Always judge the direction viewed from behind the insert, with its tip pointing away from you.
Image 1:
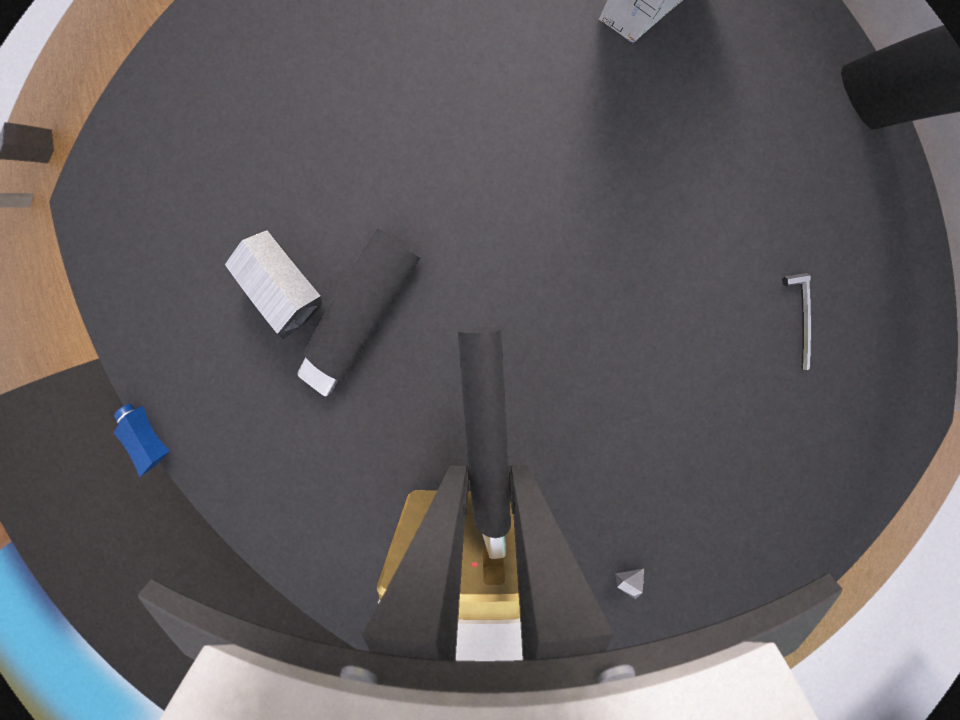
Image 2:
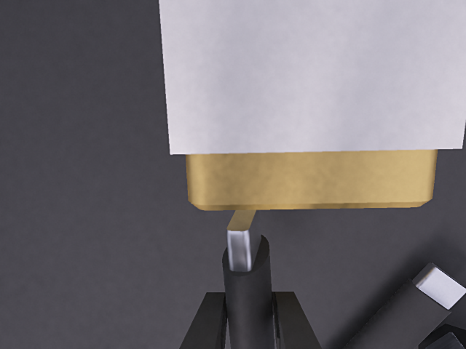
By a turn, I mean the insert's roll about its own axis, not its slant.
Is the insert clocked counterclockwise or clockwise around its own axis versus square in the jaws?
counterclockwise
